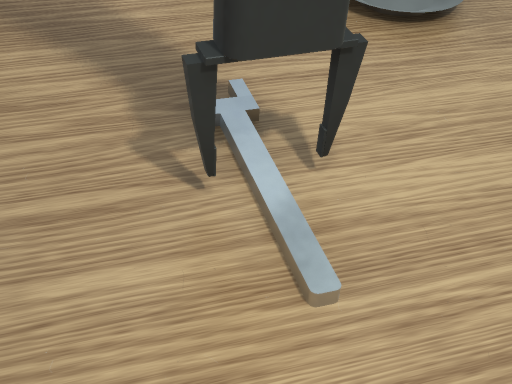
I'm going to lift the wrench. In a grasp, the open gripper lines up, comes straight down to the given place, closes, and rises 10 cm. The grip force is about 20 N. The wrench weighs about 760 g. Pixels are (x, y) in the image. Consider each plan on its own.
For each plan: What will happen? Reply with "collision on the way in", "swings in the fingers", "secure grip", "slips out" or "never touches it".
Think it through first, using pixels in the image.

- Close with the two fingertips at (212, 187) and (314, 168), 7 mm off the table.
Way in: clear.
The fingers overlap it by 6 mm from their tips.
Width at the pads: 23 mm
Once gripped, the pads press on it head-on.
Weight: about 760 g
Center of mass: (257, 165), 17 mm horizontally from the middle of where it's gripped
The pads can hold that.
Answer: secure grip

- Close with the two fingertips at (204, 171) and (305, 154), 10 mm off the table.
Way in: clear.
The fingers overlap it by 4 mm from their tips.
Width at the pads: 23 mm
Once gripped, the pads press on it head-on.
Weight: about 760 g
Center of mass: (257, 165), 1 mm horizontally from the middle of where it's gripped
The pads can hold that.
Answer: secure grip
